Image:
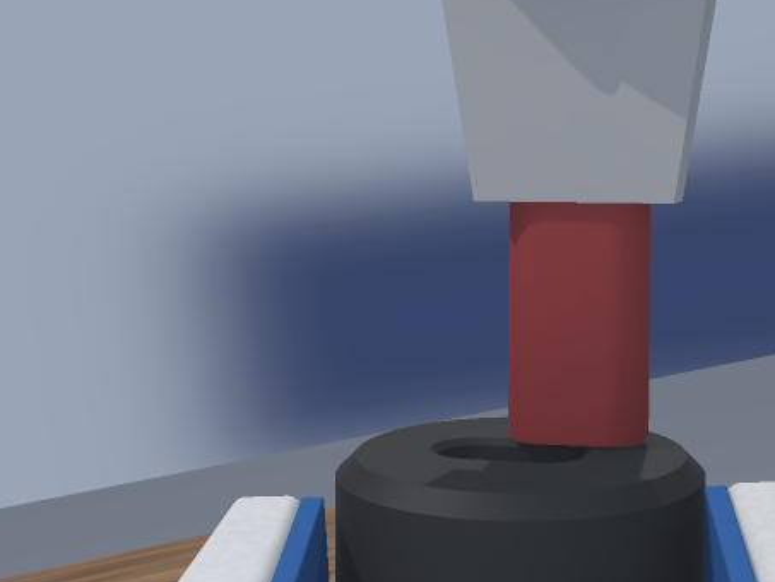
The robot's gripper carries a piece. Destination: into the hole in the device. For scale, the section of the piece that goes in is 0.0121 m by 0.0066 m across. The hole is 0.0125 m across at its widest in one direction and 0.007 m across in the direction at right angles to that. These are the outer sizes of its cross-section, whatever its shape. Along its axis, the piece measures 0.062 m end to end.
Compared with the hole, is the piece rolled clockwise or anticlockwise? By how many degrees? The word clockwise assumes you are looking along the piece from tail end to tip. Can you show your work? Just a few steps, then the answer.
Across its tip, its midline runs from [513, 435] to [644, 441]
Matched to the hole, that would run from [513, 435] to [643, 441]
So it's rolled about 1° anticlockwise
Answer: 1° anticlockwise
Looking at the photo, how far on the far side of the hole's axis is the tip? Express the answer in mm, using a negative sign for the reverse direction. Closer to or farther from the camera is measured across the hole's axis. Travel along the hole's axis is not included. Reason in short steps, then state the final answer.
Tip at [578, 438], hole at [510, 449]
Gap along the axis ≈ 0.3 mm
Pushed straight in, it lands at [578, 441]
Its miss has a component of 8.5 px further from the camera
Scale that way ≈ 2.67 px/mm
Offset = 8.5 / 2.67 = 3.2 mm
Answer: 3.2
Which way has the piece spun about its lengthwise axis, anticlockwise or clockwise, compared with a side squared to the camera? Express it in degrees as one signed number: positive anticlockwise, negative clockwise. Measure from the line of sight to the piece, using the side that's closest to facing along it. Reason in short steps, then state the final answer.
Across its tip, its midline runs from [513, 435] to [644, 441]
Square to the camera, that would run from [511, 437] to [644, 439]
So it's rolled about 9° clockwise
Answer: -9
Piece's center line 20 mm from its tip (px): [580, 205]
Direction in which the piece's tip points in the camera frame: [-0.01, 1.00, 0.04]
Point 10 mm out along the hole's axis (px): [511, 330]
